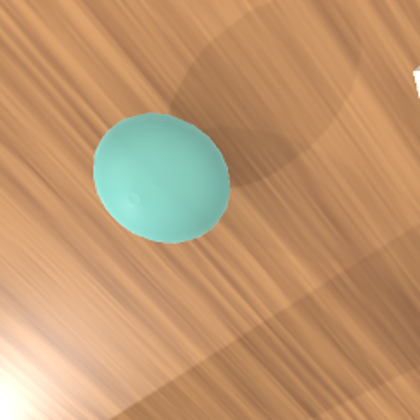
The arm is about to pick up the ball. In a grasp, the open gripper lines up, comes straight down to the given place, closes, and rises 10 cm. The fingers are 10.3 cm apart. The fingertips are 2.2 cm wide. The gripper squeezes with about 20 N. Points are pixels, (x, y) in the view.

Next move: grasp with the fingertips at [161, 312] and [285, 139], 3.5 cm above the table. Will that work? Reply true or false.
false
